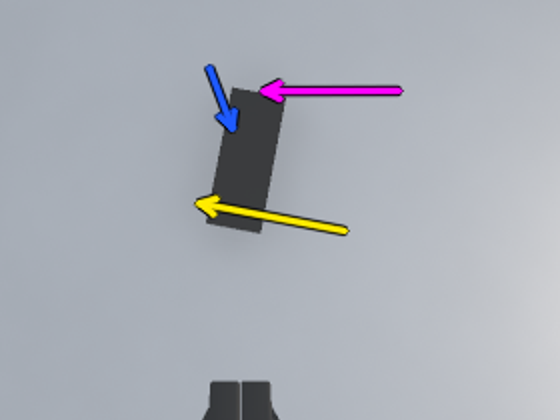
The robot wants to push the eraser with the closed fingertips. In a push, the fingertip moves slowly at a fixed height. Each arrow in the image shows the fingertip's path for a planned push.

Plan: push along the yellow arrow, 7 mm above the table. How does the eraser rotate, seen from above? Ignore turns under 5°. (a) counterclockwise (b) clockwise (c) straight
b
